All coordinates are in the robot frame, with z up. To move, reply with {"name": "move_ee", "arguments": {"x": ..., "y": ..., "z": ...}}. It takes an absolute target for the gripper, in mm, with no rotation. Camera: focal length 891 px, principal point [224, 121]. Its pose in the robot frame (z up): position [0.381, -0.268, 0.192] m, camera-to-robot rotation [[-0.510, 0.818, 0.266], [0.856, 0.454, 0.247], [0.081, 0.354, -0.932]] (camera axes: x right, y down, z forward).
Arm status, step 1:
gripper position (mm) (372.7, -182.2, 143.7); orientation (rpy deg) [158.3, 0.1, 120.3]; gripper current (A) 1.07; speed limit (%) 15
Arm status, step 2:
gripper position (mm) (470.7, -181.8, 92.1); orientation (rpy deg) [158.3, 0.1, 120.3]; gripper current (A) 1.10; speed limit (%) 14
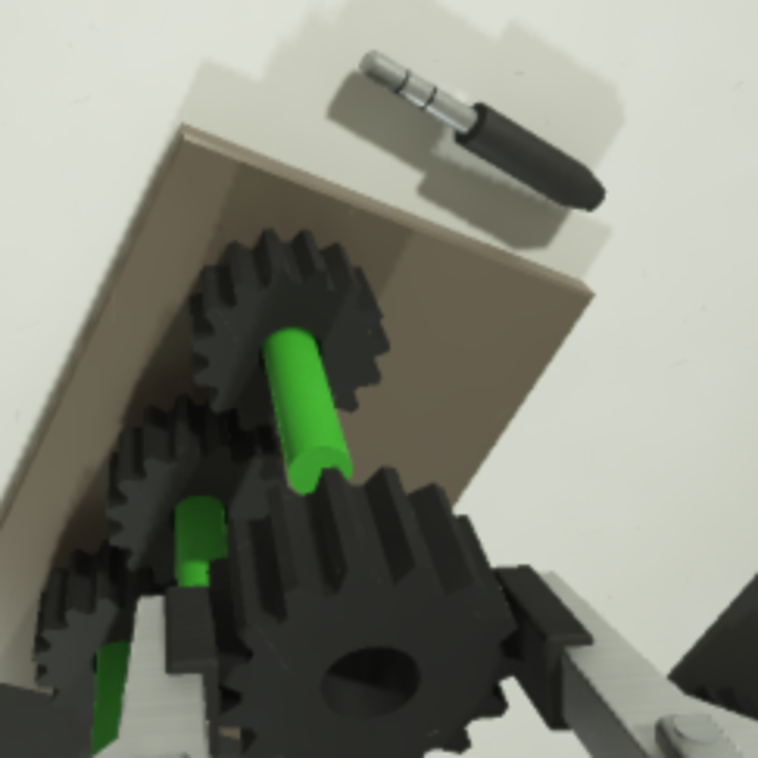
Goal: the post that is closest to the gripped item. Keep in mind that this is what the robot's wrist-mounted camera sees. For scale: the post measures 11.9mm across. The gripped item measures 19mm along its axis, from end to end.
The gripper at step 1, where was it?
(372.7, -182.2, 143.7)

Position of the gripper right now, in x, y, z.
(470.7, -181.8, 92.1)

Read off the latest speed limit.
14%

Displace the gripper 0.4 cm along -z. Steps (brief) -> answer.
Now at (470.7, -181.8, 92.1)
Move by (0.0, 0.0, -4.0)
x: 470.7 + 0.0 = 470.7
y: -181.8 + 0.0 = -181.8
z: 92.1 - 4.0 = 88.1
Answer: {"name": "move_ee", "arguments": {"x": 470.7, "y": -181.8, "z": 88.1}}
